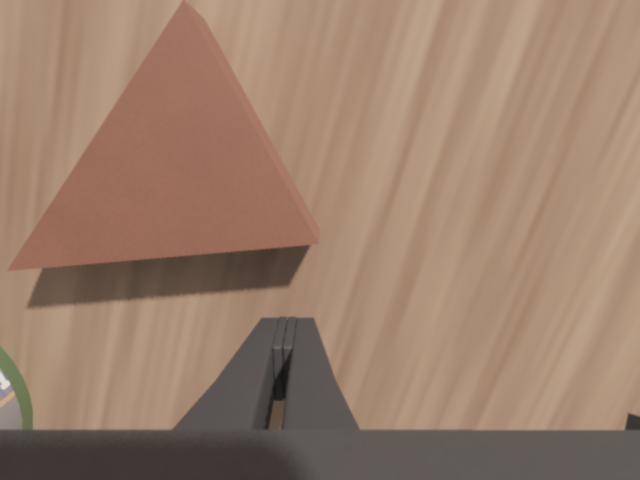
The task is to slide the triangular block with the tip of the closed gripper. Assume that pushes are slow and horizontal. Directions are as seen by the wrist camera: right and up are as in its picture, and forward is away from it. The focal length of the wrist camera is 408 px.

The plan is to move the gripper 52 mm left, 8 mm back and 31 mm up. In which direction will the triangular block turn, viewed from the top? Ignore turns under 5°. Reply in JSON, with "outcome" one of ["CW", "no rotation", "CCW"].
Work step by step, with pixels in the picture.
The push goes from (288, 340) to (95, 234).
In the picture, it goes mostly left.
The center of mass is at (179, 176).
The push's line passes below the center of mass.
Pushing left, below the center of mass, turns it clockwise.
Answer: {"outcome": "CW"}
